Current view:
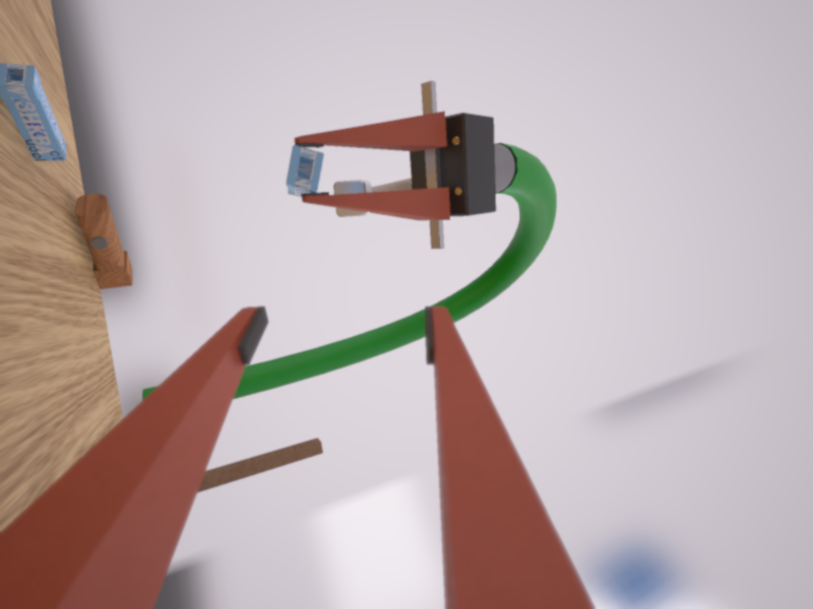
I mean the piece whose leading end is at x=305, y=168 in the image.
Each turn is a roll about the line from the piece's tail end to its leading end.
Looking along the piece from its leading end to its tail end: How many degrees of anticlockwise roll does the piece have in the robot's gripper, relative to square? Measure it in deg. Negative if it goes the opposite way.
-17

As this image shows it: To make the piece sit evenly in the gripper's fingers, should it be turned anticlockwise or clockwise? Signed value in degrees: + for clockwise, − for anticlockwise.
-17

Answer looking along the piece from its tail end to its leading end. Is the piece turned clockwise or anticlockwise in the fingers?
Anticlockwise
